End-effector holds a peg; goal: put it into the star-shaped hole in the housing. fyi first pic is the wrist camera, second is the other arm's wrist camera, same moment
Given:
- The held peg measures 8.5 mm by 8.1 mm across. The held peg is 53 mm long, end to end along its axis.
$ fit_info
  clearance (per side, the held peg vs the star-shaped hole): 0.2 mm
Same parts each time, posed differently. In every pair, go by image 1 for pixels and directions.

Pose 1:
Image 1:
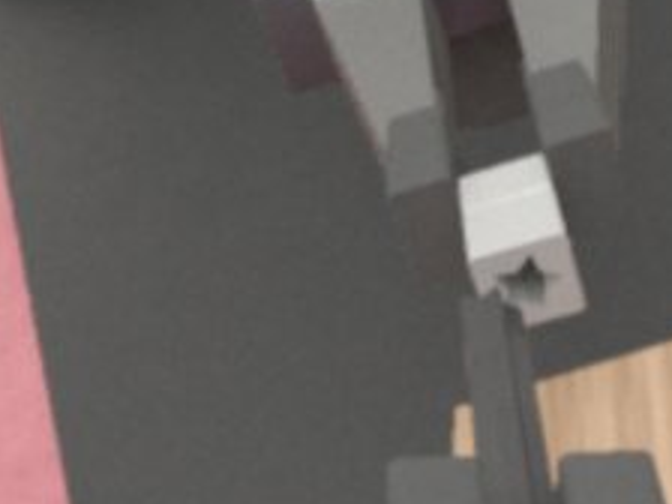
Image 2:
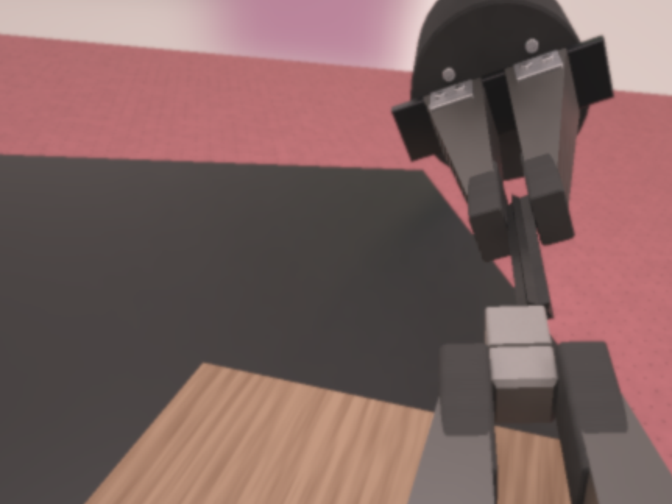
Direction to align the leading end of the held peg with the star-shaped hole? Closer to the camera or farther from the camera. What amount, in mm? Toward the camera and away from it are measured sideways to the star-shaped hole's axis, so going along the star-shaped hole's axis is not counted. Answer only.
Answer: 0.0 mm
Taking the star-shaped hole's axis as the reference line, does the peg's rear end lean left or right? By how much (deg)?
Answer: 0 degrees
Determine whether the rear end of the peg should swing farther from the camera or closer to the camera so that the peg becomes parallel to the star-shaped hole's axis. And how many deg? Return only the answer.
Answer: 0 degrees
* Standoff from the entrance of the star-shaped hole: 4.4 mm

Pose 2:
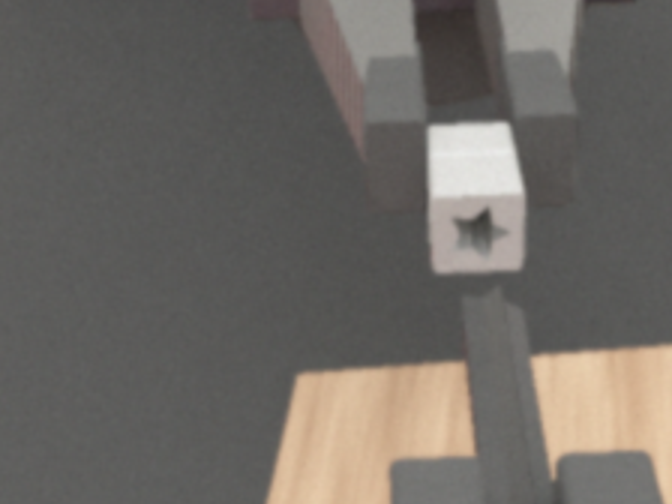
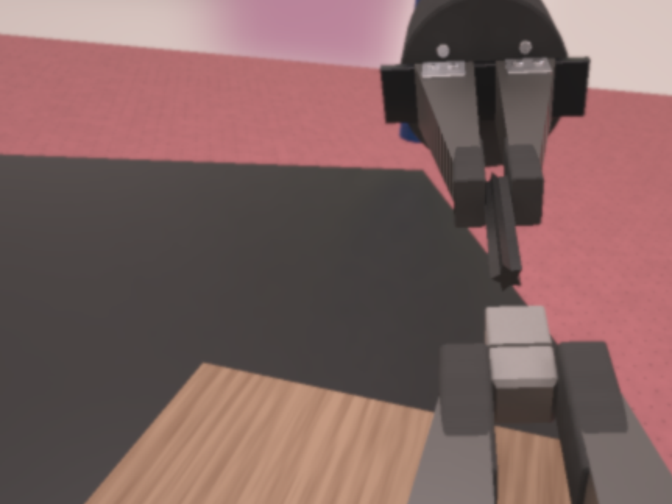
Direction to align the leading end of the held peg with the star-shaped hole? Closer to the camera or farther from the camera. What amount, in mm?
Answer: 0.0 mm
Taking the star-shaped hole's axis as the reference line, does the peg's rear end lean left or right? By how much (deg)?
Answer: 0 degrees
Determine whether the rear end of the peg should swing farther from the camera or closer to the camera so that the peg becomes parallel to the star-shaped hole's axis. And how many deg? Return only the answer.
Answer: 0 degrees
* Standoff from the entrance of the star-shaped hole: 20.0 mm

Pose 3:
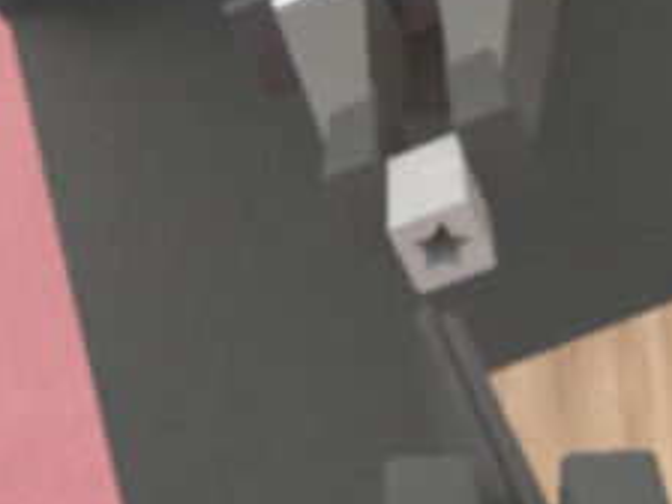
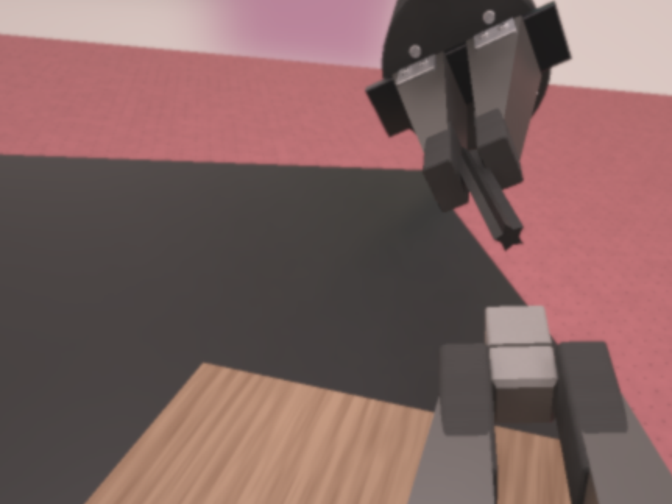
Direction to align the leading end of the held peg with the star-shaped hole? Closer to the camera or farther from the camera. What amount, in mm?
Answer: 5.6 mm farther
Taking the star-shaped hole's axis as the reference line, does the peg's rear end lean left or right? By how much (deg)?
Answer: 11 degrees right
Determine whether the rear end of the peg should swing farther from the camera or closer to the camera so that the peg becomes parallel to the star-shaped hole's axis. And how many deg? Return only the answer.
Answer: 2 degrees farther
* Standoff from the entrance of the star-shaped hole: 29.4 mm

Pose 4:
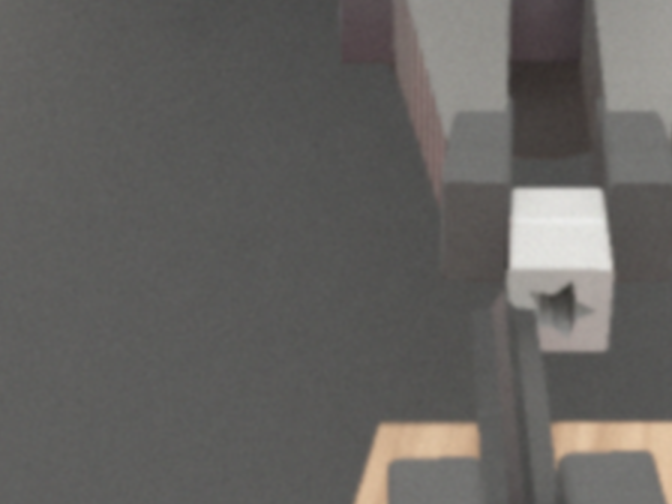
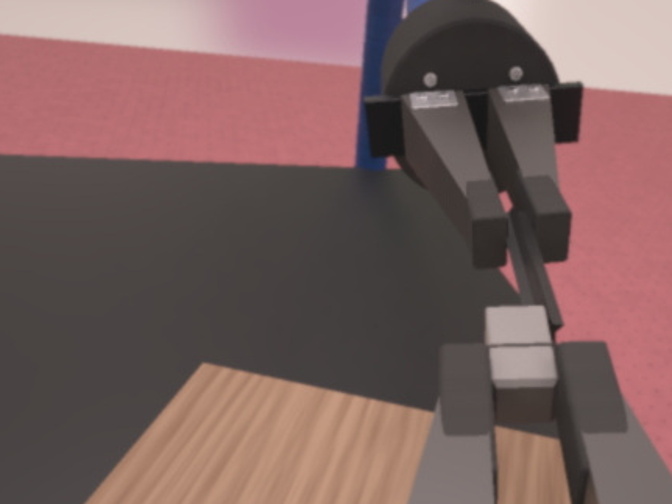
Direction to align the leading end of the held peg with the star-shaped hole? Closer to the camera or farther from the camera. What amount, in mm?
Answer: 1.0 mm closer
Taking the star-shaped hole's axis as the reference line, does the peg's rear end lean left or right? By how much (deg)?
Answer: 4 degrees right
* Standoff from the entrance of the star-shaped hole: 0.4 mm

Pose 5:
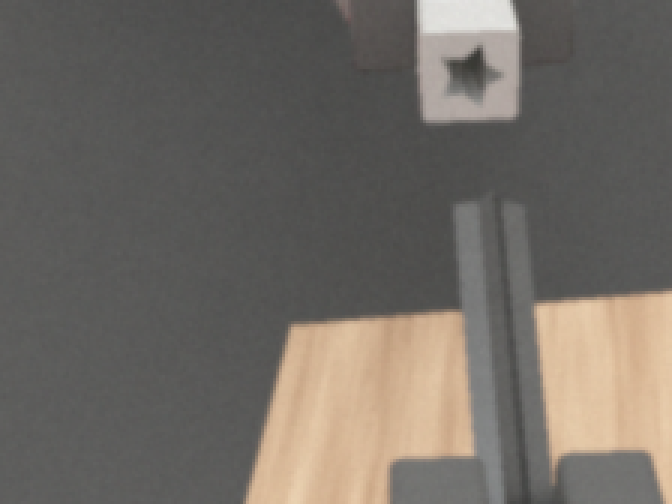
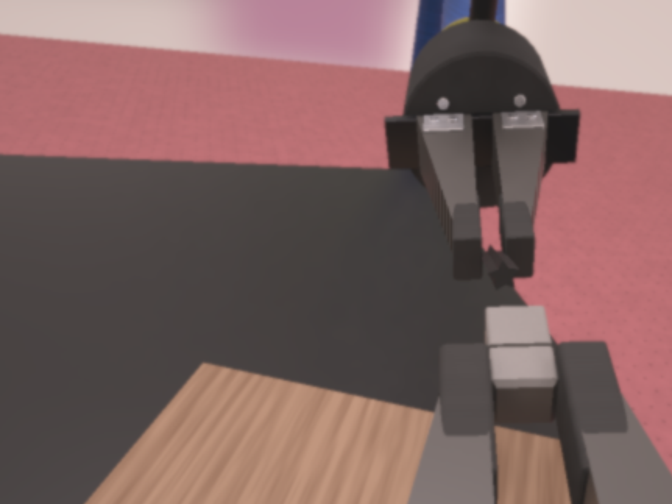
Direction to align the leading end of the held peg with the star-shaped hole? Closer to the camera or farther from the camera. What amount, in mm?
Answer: 5.2 mm closer
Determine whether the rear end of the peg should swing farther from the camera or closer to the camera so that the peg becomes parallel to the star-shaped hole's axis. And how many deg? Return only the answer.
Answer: 27 degrees closer
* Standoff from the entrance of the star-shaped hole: 28.4 mm
